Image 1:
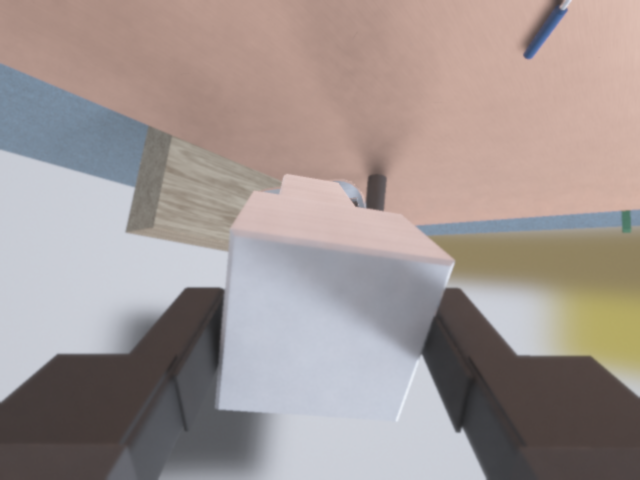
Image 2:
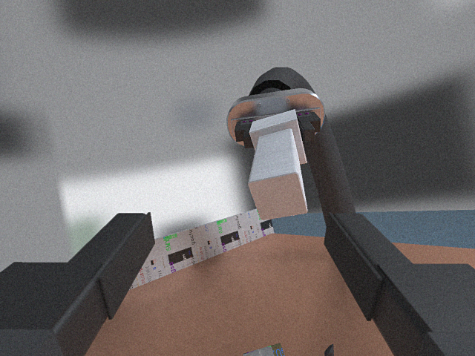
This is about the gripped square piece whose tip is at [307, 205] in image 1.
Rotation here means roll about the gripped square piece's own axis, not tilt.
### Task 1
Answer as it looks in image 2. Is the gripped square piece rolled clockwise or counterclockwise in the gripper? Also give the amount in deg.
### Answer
10 degrees counterclockwise

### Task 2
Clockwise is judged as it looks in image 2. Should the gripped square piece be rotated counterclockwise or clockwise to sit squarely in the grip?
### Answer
clockwise
